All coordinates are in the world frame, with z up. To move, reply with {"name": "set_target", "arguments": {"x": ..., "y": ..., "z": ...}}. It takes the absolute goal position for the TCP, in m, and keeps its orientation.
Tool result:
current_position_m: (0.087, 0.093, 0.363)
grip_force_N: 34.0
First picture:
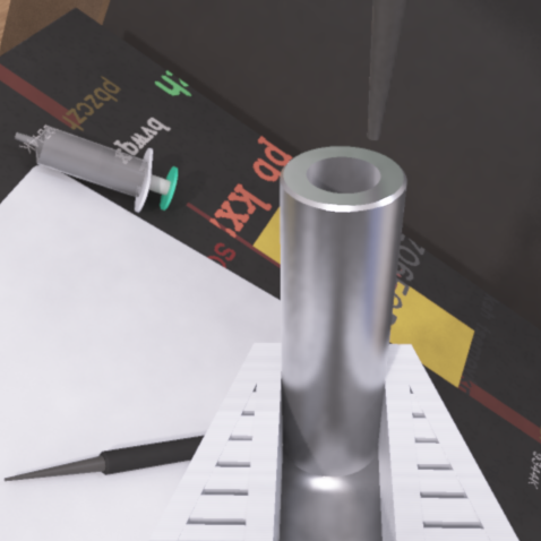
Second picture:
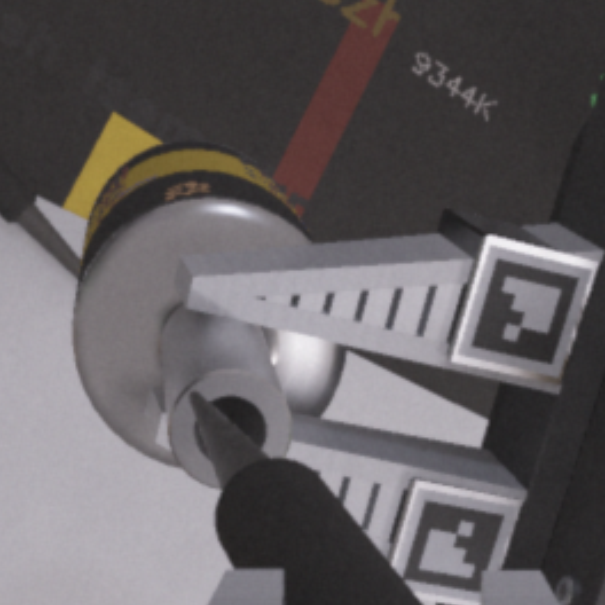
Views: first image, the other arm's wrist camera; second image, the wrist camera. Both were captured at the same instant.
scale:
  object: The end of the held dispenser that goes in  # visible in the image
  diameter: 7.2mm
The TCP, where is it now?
(0.087, 0.093, 0.363)
